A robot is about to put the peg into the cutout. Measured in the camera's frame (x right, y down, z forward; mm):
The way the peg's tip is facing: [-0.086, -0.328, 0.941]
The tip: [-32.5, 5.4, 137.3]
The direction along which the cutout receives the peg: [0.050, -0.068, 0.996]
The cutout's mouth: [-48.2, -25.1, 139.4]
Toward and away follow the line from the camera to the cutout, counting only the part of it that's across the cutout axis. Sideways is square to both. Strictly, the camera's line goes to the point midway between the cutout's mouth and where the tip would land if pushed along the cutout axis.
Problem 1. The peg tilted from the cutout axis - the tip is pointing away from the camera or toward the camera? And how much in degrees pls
away, 8 deg
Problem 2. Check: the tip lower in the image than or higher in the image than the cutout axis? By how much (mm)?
lower, 30.2 mm
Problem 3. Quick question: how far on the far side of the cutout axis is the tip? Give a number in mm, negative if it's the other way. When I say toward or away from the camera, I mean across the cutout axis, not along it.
-16.1
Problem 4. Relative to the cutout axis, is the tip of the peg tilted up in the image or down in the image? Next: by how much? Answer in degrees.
up, 15 deg
